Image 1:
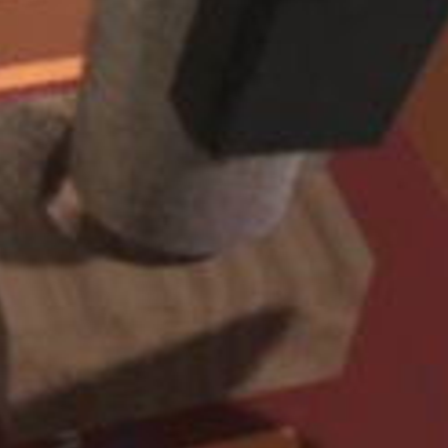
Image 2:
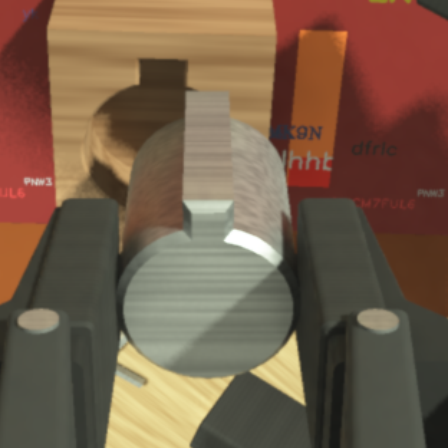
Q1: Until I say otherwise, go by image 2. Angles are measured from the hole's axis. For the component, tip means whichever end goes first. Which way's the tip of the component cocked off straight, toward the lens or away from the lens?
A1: Away
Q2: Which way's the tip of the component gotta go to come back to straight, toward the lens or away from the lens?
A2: Toward
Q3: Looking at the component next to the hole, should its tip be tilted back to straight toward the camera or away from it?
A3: Its tip should be tilted back toward the camera.
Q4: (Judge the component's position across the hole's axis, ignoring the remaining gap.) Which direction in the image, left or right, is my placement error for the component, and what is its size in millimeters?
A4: Right, 8.0 mm
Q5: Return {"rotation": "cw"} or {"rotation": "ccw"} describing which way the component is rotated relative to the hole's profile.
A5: {"rotation": "ccw"}
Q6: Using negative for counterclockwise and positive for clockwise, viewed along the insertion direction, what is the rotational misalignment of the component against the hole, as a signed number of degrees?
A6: -2°
